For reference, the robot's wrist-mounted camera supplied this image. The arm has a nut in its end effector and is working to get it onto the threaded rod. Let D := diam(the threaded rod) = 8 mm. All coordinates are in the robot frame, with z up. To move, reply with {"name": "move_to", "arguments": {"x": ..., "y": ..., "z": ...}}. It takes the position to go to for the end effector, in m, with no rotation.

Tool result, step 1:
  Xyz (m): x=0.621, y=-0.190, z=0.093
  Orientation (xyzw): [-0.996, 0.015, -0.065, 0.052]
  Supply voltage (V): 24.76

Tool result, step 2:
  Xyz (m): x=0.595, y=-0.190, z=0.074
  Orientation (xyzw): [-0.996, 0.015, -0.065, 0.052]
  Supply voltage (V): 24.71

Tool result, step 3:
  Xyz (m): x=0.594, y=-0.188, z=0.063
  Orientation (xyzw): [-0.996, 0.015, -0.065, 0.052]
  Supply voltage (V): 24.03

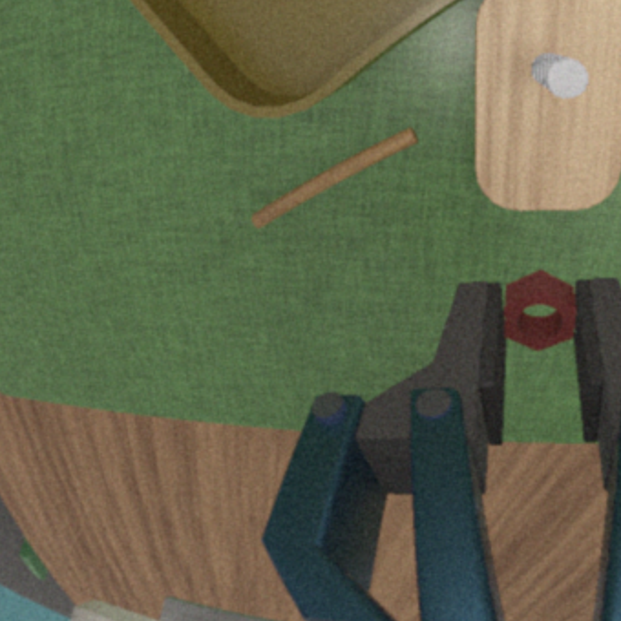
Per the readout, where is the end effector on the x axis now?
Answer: 0.594 m
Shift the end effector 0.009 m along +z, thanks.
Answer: {"name": "move_to", "arguments": {"x": 0.594, "y": -0.188, "z": 0.072}}
